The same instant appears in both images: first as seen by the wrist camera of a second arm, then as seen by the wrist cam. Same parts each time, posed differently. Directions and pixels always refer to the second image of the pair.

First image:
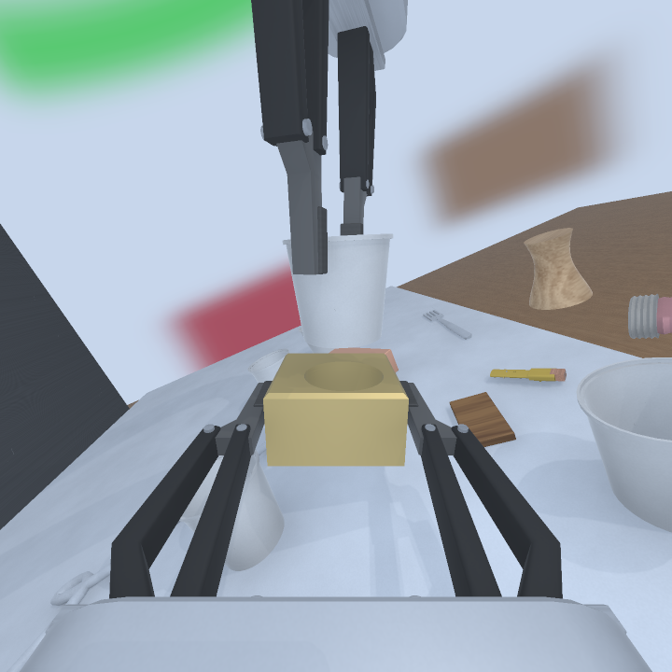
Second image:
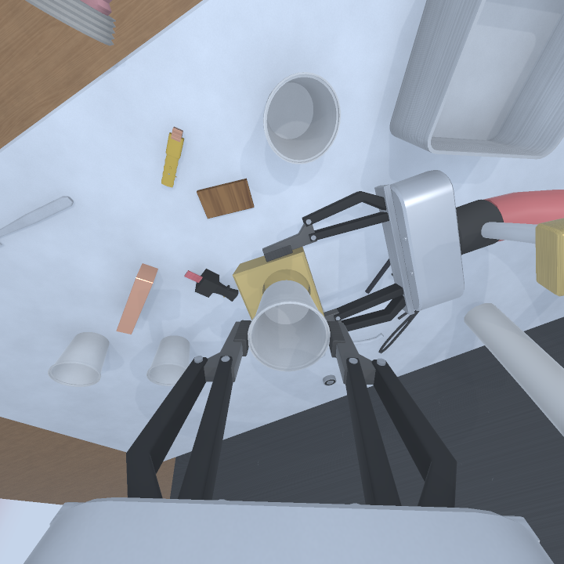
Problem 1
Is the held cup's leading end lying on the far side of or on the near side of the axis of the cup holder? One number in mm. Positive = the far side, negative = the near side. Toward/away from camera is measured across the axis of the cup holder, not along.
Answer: 0.9
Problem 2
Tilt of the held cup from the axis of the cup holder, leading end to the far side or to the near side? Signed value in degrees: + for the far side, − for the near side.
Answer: -2
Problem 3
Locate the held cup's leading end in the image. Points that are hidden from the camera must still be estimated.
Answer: (286, 303)
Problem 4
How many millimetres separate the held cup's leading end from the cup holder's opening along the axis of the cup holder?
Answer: 22.8 mm

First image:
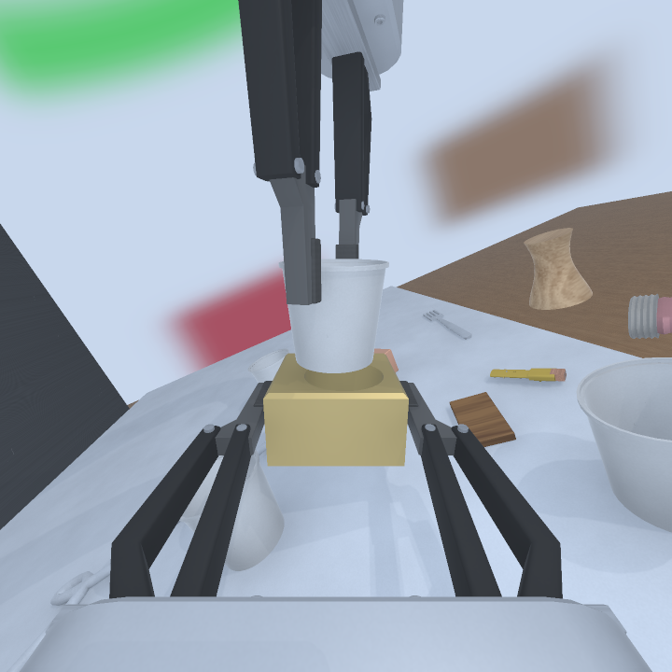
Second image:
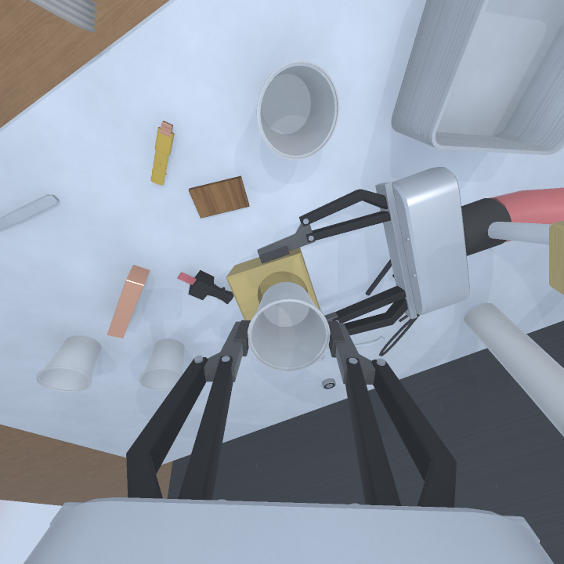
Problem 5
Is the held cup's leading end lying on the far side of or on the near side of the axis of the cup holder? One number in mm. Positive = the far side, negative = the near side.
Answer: 4.4
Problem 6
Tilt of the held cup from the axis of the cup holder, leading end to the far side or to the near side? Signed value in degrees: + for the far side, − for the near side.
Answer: 1
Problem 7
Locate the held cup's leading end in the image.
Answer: (285, 305)
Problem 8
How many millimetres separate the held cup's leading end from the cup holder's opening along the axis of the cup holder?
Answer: 10.7 mm
